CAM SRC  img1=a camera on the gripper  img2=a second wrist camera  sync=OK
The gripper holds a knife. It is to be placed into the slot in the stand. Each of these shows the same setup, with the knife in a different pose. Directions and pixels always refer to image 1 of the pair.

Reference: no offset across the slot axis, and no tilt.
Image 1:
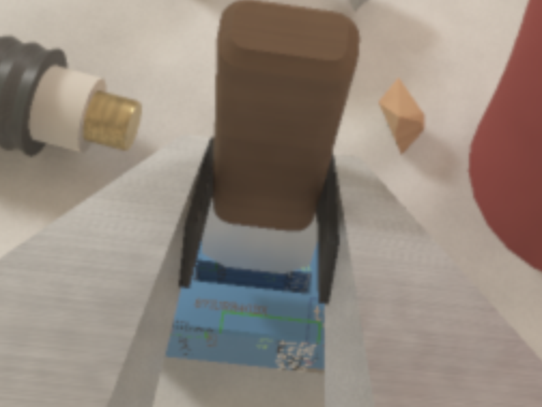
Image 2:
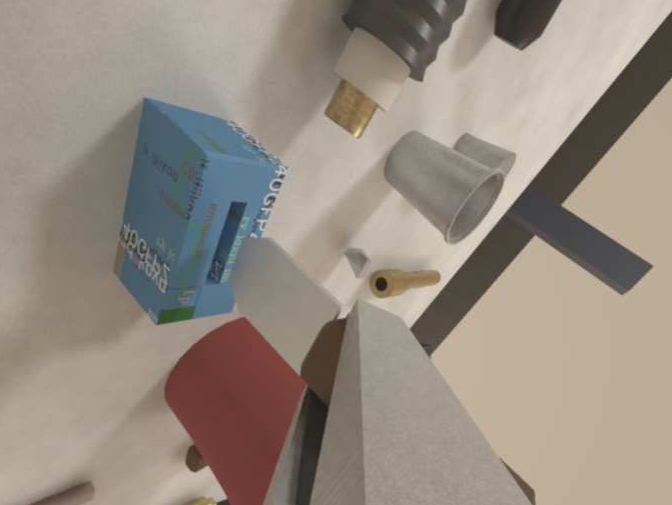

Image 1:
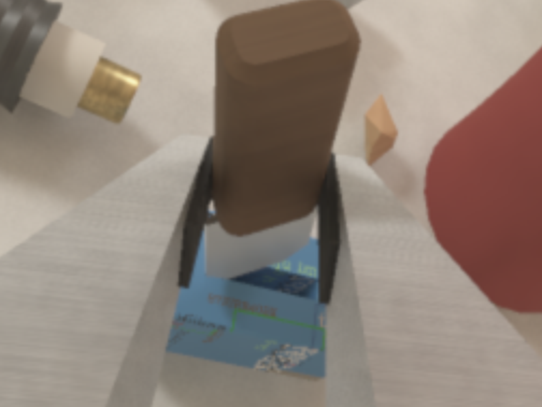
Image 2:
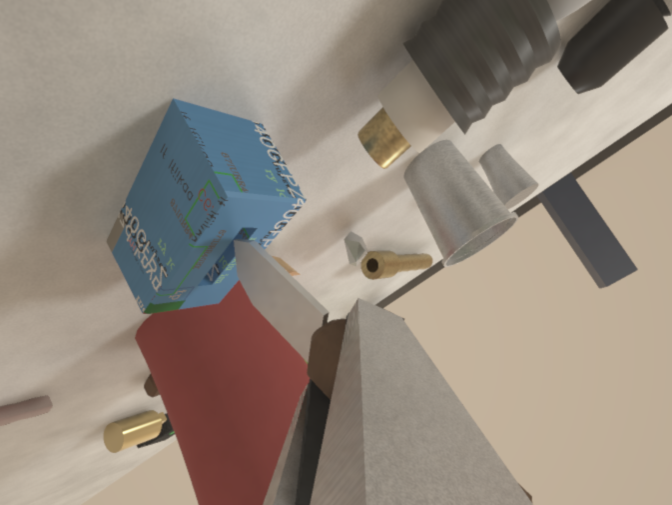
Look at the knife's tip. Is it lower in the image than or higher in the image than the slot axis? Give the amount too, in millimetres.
Higher, 0.9 mm
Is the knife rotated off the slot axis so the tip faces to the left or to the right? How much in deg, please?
Right, 19.2°
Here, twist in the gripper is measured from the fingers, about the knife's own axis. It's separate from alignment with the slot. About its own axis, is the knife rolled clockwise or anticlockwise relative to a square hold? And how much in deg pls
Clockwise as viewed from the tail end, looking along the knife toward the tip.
Anticlockwise, 25.7°
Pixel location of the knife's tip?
(255, 268)
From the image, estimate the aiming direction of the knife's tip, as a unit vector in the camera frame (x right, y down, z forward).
[-0.15, 0.46, 0.88]
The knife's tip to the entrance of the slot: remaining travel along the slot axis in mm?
2.3 mm

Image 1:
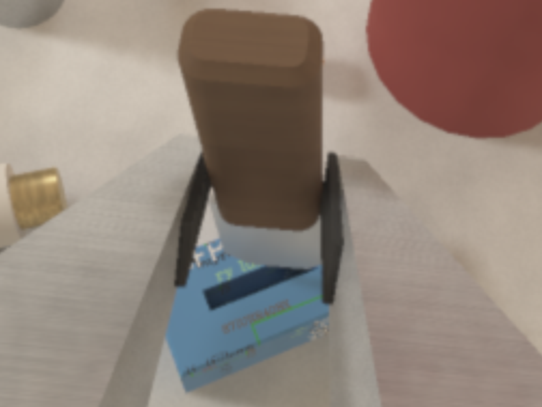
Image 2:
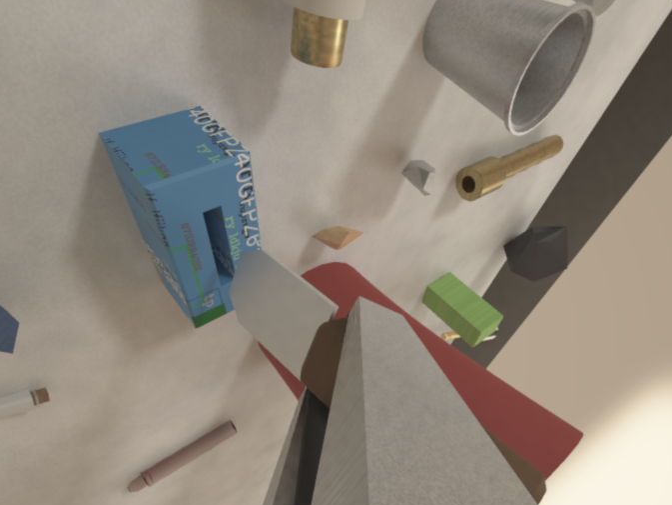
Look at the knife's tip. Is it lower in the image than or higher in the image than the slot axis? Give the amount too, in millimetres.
Higher, 1.9 mm
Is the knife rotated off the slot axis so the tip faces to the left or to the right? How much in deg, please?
Right, 5.6°
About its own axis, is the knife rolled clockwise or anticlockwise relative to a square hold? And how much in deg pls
Clockwise, 0.1°
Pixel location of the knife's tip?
(278, 264)
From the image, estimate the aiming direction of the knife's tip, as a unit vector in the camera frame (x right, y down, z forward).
[-0.04, 0.44, 0.90]
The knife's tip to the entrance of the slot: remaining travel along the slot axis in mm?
6.9 mm

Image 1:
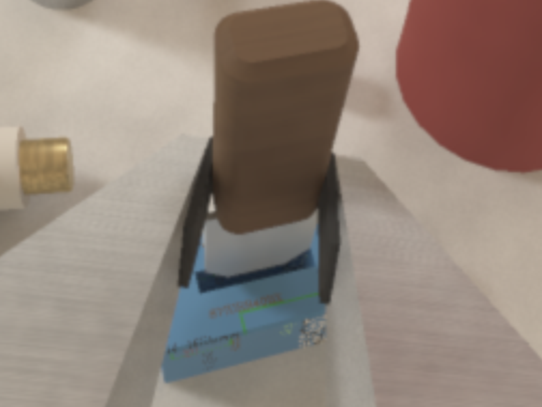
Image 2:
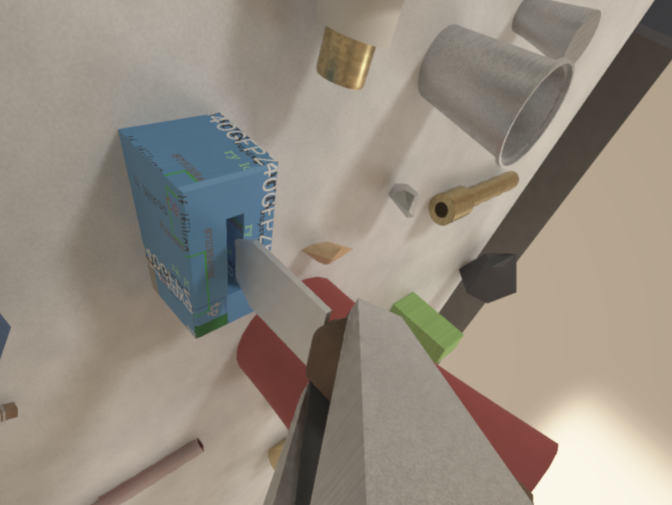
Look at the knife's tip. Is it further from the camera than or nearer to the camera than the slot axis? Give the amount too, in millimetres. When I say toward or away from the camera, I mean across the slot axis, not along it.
0.0 mm
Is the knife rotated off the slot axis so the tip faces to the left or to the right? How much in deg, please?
Right, 0.2°
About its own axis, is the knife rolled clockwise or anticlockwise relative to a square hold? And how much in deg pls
Anticlockwise, 21.0°
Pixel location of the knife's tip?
(256, 268)
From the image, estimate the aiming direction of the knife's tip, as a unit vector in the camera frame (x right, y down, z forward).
[-0.14, 0.46, 0.88]
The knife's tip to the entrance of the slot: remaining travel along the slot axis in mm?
0.6 mm

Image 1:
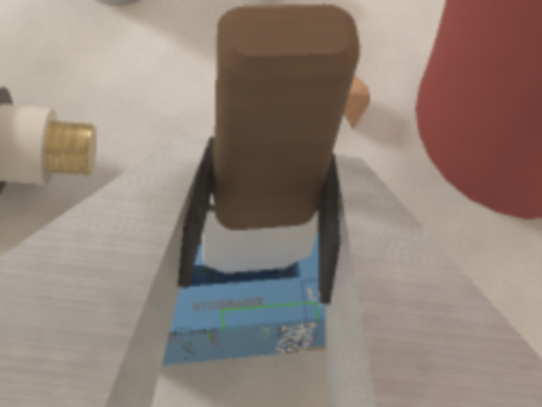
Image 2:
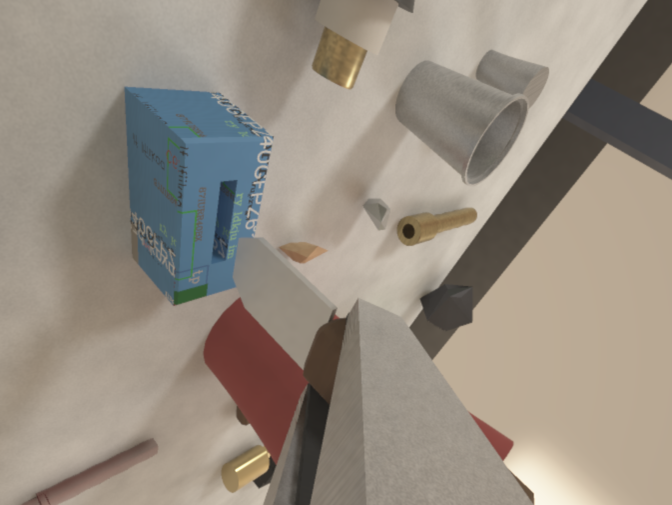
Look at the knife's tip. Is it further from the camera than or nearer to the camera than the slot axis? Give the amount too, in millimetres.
Nearer, 3.5 mm
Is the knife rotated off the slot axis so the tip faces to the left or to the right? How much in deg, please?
0.0°
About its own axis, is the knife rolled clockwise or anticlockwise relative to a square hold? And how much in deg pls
Anticlockwise, 12.3°
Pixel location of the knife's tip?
(255, 268)
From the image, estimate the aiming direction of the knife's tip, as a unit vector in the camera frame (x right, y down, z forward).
[-0.15, 0.46, 0.88]
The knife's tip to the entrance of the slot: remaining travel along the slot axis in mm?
13.0 mm
